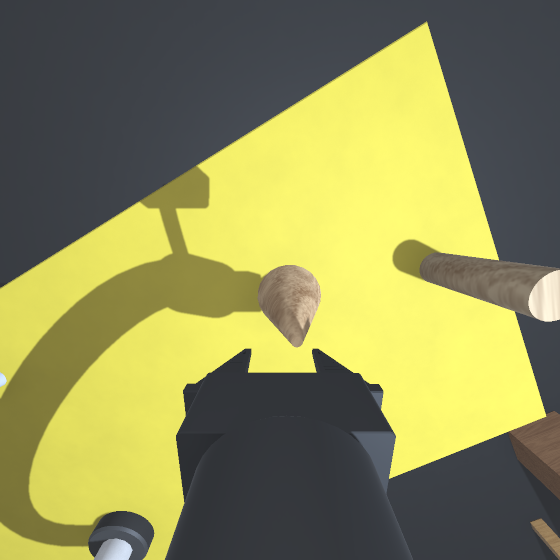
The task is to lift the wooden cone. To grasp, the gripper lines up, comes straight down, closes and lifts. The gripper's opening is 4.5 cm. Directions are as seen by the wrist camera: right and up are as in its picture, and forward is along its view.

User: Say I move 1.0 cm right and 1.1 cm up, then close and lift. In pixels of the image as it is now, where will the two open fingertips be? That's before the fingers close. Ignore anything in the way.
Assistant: (264, 335) and (325, 335)

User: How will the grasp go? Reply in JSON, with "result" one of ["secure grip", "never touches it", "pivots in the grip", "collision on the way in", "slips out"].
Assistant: {"result": "secure grip"}

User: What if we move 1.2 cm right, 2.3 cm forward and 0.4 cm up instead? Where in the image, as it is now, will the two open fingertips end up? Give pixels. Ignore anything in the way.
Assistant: (268, 336) and (321, 336)

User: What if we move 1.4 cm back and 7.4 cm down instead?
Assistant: (248, 468) and (315, 468)

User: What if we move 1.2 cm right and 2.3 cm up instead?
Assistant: (267, 320) and (328, 320)

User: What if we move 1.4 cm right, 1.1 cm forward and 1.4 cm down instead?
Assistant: (270, 363) and (327, 363)

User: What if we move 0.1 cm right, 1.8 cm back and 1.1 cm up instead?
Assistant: (248, 343) and (317, 343)

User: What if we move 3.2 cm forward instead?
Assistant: (256, 338) and (306, 339)

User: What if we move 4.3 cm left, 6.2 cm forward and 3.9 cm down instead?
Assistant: (218, 368) and (261, 368)

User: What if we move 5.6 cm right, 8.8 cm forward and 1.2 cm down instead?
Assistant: (310, 335) and (349, 335)
